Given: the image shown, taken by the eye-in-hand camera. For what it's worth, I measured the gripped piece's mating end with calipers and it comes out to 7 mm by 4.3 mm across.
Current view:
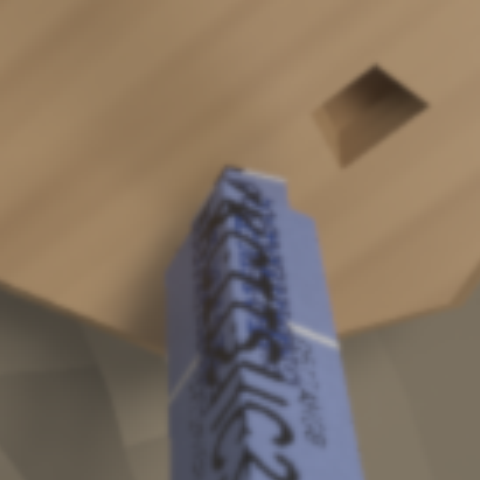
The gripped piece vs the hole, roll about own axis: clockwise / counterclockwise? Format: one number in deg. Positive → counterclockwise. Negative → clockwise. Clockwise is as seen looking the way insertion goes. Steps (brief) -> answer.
Across its leading end, its midline runs from (208, 190) to (260, 214)
Matched to the hole, that would run from (215, 183) to (253, 221)
So it's rolled about 21° counterclockwise
Answer: +21

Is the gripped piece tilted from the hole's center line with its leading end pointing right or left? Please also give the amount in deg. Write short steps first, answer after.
Leading end at (234, 202)
20 mm back along its center line: (253, 381)
If it were straight, that would be at (240, 369)
The difference has a component of 11.2 px right
At about 15.64 px/mm, that's 11.2 / 15.64 = 0.7 mm
Its back end leans asin(0.7 / 20) = 2° that way, so its leading end points left
Answer: Left, 2°

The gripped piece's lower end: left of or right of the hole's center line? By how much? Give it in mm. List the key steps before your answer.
Leading end at (234, 202), hole at (364, 113)
Gap along the axis ≈ 0.4 mm
Pushed straight in, it lands at (234, 199)
Its miss has a component of 136.7 px left
Scale that way ≈ 14.23 px/mm
Offset = 136.7 / 14.23 = 9.6 mm
Answer: Left, 9.6 mm

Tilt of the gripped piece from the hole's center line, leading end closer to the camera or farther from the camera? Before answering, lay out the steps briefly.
If it were straight, the gripped piece would be seen about 31° from end-on
It's seen about 34° from end-on
Its back end leans 34 - 31 = 3° farther from the camera, so its leading end points closer to the camera
Answer: Closer

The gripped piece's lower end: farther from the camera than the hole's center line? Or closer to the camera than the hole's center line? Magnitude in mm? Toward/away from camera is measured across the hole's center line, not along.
Farther, 5.7 mm

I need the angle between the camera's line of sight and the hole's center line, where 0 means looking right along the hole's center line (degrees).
29°

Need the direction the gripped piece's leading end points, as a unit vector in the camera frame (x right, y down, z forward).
[-0.06, -0.74, 0.67]

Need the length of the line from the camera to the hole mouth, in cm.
13.2 cm
